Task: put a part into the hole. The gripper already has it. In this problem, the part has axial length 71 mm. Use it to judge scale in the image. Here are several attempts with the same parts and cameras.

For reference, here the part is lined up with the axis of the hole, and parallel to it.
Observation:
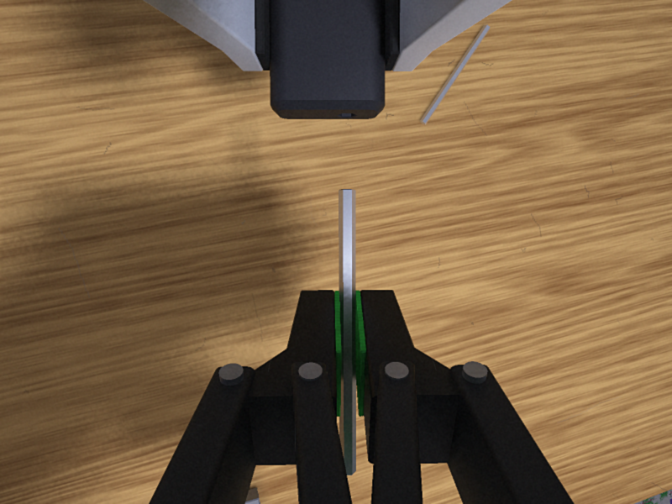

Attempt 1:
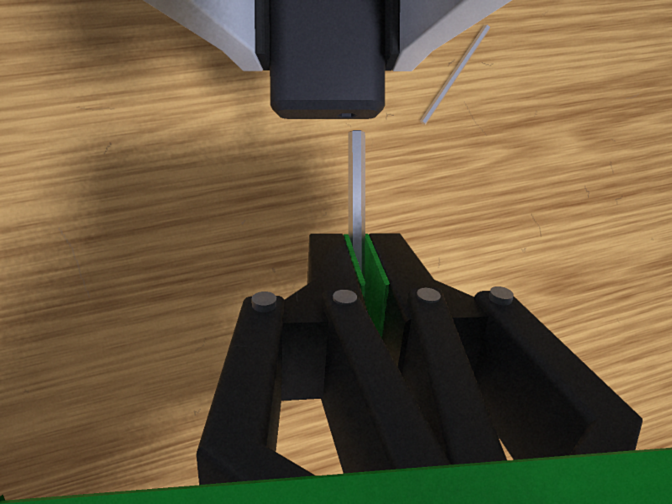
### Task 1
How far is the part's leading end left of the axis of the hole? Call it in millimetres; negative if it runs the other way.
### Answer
-2.4
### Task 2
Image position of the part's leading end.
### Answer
(356, 131)

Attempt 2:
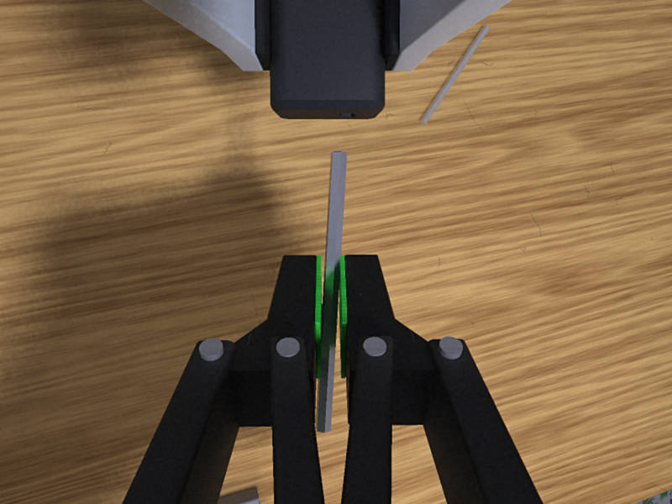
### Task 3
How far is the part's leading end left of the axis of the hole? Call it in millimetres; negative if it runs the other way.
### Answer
2.0
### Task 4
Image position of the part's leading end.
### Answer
(339, 152)
